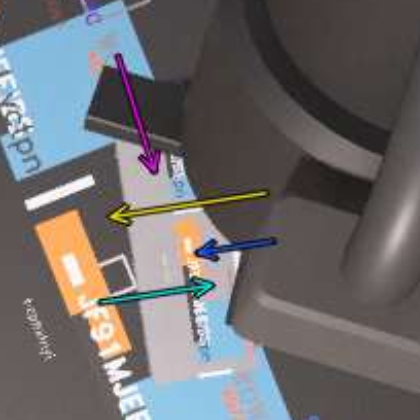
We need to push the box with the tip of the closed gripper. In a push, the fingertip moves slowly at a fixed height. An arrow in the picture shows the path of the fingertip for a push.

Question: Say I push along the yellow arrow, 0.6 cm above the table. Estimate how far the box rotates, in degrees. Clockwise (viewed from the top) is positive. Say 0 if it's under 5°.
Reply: -51
